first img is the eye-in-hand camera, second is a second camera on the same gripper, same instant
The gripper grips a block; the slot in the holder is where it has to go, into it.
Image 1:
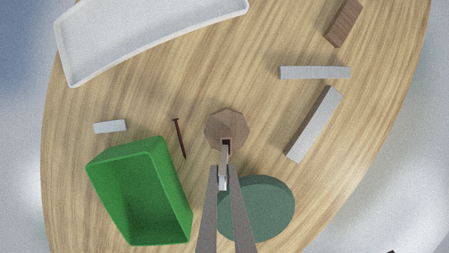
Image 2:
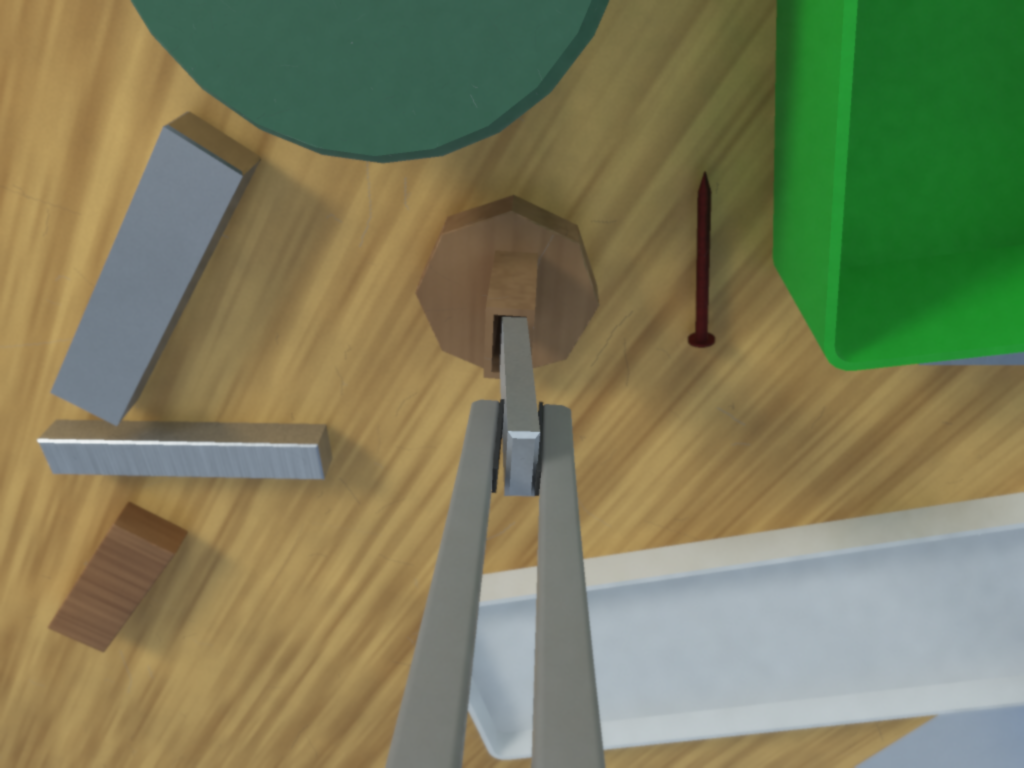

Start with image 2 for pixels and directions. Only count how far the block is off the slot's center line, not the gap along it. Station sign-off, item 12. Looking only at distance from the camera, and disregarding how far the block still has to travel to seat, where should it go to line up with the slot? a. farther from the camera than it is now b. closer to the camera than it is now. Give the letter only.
a
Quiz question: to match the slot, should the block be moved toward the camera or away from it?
Away from it
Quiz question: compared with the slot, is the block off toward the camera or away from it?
Toward it
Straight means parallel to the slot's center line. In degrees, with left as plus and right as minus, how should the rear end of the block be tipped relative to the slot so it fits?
+4°
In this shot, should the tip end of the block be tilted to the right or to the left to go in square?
It should be tilted to the right.
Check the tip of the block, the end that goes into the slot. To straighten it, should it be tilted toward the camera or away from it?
Toward the camera
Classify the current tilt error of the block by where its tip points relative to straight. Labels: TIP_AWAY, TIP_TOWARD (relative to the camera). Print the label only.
TIP_AWAY
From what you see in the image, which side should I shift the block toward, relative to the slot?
The left
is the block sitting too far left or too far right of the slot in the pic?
too far right
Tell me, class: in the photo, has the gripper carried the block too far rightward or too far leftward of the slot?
It has carried it too far rightward.
